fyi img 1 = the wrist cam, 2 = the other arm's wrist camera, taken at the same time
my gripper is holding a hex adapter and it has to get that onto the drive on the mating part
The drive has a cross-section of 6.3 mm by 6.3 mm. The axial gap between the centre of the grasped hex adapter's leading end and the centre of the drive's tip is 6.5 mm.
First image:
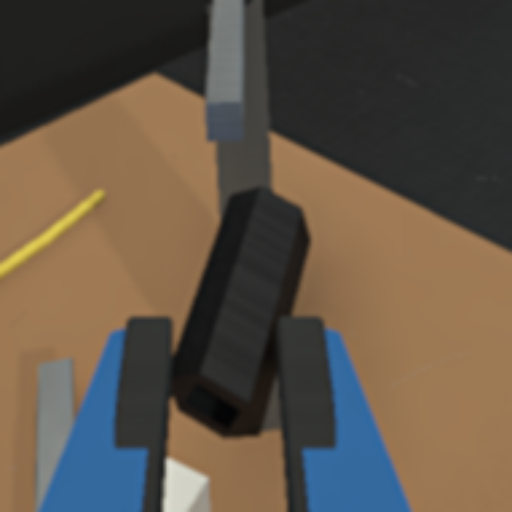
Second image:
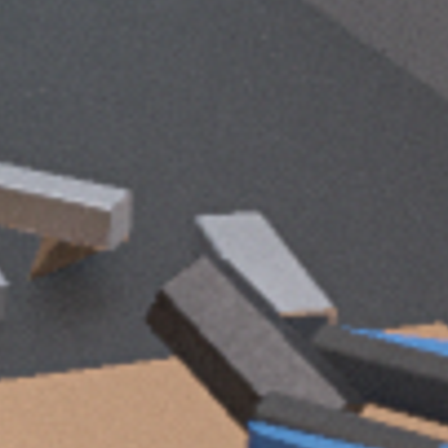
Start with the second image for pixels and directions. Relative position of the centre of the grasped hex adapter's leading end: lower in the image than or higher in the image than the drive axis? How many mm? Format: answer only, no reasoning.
7 mm lower

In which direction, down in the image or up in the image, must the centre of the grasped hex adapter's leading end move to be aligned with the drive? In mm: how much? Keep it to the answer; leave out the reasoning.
7 mm up

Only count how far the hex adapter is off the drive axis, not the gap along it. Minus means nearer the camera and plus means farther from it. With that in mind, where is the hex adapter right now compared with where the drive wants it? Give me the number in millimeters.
+12 mm

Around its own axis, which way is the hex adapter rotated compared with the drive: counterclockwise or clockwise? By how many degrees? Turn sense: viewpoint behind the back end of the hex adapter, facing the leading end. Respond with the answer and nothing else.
24 deg clockwise

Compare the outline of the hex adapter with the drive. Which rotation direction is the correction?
Counterclockwise

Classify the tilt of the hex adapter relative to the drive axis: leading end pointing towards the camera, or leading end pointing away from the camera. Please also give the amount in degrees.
7 deg away

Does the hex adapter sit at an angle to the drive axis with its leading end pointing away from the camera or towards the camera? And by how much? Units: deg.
7 deg away

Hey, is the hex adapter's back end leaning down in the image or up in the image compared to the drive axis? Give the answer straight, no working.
down

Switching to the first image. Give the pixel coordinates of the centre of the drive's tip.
(224, 121)

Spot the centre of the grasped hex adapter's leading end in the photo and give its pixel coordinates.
(271, 215)

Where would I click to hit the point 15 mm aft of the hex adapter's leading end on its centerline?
(240, 315)

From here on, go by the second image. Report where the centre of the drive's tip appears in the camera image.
(120, 221)

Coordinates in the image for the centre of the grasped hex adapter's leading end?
(184, 289)

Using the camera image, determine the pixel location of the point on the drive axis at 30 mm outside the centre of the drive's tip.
(353, 273)

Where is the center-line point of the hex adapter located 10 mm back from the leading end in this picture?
(234, 342)

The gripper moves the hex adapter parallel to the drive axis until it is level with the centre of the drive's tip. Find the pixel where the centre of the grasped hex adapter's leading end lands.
(139, 277)

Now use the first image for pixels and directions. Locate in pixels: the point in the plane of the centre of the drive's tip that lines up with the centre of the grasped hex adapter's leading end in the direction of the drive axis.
(269, 190)
